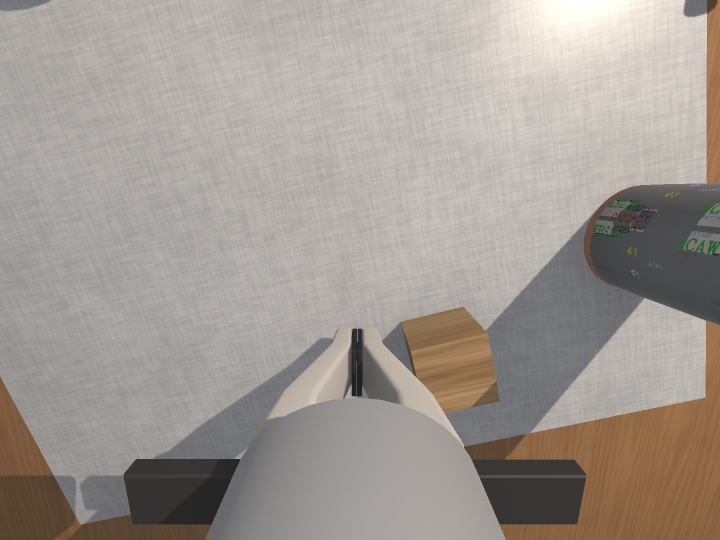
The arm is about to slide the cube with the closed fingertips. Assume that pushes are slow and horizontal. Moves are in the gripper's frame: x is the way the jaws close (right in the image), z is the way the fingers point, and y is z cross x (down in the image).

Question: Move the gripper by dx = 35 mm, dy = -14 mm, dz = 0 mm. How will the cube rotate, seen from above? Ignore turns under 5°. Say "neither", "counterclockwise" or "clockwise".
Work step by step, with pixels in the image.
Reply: The push goes from (357, 348) to (425, 323).
In the image, it goes mostly right.
The center of mass is at (446, 358). Projected to the push's height, it's at (444, 354).
The push's line passes above the center of mass.
Pushing right, above the center of mass, turns it clockwise.
Answer: clockwise

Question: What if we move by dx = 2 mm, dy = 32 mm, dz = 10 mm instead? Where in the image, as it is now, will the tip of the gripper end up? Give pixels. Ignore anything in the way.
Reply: (360, 392)

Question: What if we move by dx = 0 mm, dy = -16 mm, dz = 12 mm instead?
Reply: (357, 311)

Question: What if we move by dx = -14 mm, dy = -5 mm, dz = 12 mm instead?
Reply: (330, 329)

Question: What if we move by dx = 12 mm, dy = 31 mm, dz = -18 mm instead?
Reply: (381, 425)
